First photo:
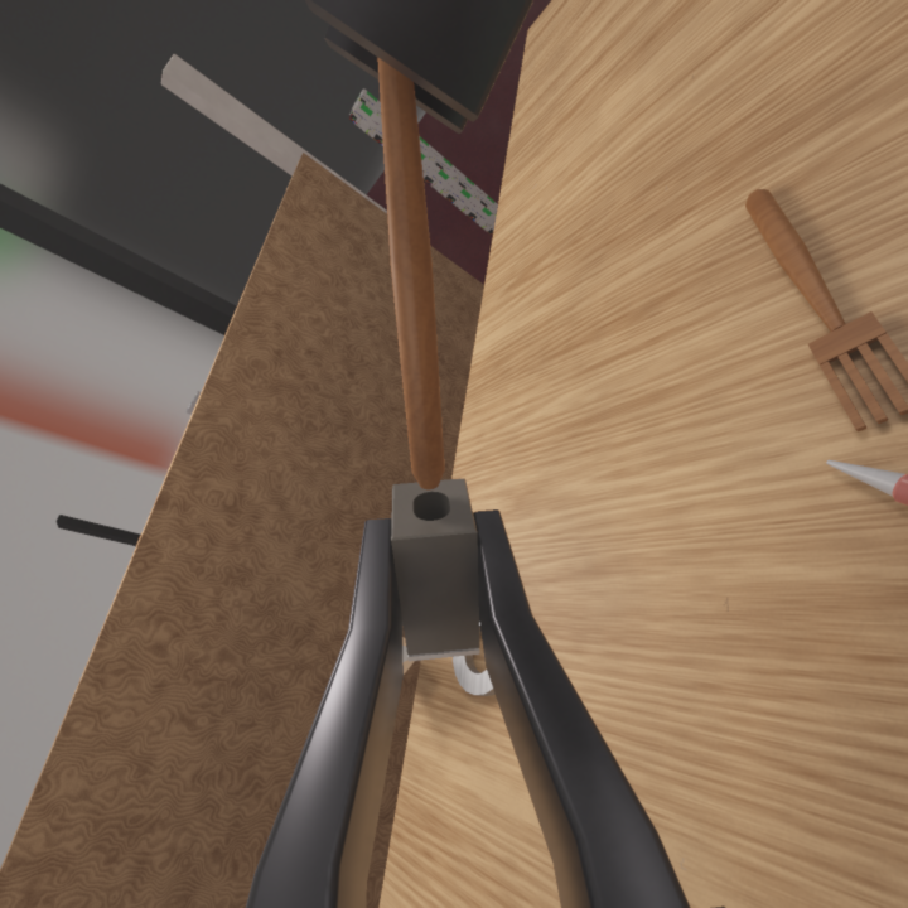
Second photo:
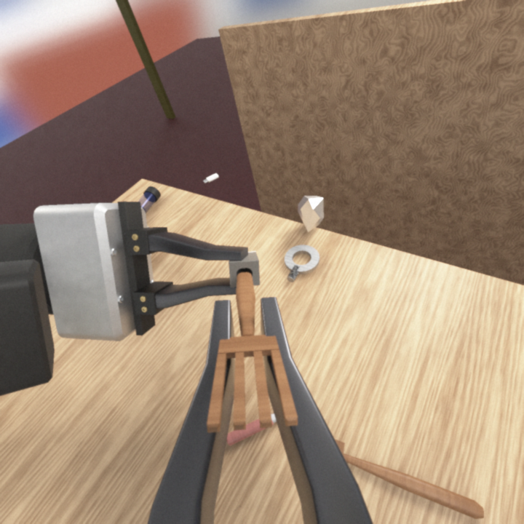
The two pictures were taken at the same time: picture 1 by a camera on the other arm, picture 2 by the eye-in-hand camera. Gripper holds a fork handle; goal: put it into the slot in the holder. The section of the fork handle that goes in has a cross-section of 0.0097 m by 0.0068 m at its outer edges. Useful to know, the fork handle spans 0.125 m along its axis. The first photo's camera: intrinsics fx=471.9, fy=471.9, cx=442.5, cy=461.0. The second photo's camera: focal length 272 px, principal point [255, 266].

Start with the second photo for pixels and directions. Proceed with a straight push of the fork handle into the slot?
Yes. It's lined up and straight, so guide it straight in.
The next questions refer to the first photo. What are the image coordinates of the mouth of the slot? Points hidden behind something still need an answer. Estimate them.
[431, 505]
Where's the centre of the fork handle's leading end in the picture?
[429, 482]
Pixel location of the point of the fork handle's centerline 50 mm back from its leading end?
[407, 219]
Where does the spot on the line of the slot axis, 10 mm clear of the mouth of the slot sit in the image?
[428, 466]
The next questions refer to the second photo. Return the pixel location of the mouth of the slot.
[244, 273]
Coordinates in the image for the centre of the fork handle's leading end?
[244, 276]
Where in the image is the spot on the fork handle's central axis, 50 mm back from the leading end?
[245, 302]
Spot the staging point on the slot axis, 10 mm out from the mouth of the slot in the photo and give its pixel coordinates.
[244, 277]
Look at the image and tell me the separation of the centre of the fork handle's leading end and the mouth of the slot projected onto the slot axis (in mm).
6.3 mm
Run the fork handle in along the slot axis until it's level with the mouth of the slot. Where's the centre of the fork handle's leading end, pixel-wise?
[244, 273]
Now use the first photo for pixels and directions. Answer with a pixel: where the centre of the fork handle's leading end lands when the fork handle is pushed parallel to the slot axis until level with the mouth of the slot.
[431, 506]
